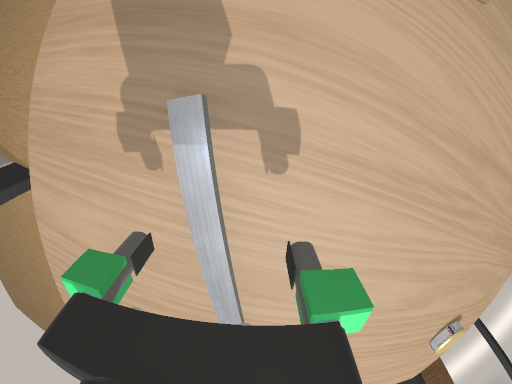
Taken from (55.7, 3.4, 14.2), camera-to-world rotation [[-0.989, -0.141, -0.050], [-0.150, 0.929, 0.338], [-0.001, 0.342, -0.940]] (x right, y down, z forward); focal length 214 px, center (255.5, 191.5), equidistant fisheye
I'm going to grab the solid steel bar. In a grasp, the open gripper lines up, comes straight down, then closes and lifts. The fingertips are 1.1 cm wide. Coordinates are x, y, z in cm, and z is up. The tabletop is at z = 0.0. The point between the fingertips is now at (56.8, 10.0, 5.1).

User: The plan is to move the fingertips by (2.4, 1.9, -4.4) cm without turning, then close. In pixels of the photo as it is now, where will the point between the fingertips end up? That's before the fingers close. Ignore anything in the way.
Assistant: (193, 229)

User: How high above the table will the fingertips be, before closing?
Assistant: 0.7 cm

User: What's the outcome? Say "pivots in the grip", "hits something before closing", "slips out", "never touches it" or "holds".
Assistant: pivots in the grip

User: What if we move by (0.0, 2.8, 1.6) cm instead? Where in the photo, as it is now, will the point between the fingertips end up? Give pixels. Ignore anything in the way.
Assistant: (209, 303)

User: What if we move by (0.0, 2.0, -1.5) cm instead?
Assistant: (218, 259)

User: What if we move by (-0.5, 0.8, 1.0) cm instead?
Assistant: (222, 272)

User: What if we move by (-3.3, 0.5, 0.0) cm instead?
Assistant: (276, 262)

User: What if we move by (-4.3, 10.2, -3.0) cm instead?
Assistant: (263, 321)

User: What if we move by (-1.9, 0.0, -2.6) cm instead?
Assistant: (254, 226)

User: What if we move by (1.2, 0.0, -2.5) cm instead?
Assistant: (204, 221)
